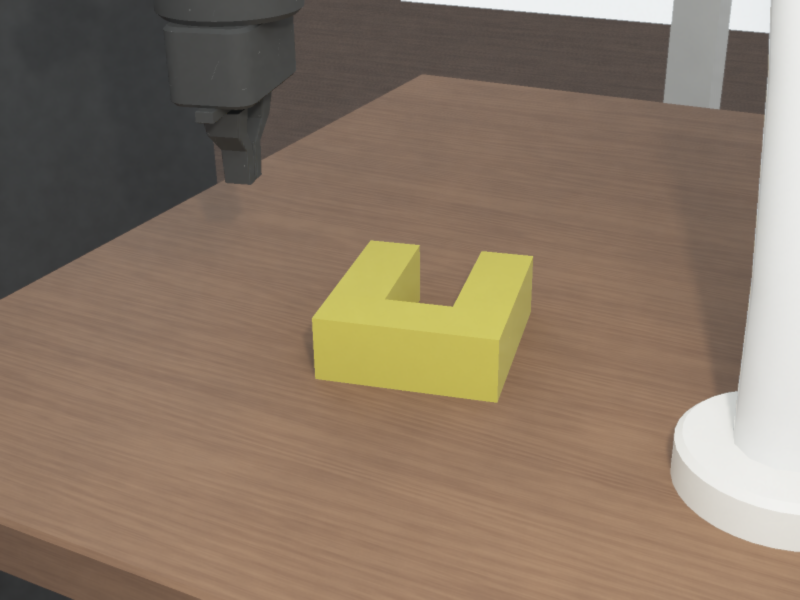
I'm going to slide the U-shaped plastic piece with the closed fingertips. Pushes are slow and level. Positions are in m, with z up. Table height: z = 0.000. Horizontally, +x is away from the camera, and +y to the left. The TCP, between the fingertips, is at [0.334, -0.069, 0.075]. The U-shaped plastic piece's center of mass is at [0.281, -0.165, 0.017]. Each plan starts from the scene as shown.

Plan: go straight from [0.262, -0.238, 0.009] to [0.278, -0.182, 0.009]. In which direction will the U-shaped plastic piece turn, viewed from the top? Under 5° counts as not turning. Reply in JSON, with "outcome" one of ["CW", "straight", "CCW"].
{"outcome": "straight"}

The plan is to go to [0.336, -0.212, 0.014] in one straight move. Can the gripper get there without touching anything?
No

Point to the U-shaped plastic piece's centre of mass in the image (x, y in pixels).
[426, 319]

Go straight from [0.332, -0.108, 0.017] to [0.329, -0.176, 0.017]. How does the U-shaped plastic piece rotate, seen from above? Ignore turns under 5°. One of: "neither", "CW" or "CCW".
CW

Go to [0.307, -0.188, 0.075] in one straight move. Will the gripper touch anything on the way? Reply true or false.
false

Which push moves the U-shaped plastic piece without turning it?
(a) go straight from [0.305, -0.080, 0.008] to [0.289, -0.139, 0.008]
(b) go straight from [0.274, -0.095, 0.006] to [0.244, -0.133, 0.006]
(a)

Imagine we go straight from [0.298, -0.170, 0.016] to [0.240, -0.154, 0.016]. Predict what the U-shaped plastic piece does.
It slides along with almost no turn.

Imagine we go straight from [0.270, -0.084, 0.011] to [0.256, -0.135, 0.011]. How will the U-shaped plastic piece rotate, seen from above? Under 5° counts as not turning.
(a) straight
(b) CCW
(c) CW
b

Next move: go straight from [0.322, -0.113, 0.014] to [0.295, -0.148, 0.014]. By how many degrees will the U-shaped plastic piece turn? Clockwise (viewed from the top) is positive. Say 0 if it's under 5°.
0

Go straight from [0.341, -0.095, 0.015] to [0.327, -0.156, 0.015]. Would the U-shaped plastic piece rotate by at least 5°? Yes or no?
Yes

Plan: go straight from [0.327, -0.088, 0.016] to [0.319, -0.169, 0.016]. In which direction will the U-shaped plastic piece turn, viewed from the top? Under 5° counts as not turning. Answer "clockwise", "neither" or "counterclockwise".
clockwise

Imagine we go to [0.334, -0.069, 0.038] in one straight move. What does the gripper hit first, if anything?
Nothing

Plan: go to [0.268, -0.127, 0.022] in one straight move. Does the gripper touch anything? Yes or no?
Yes
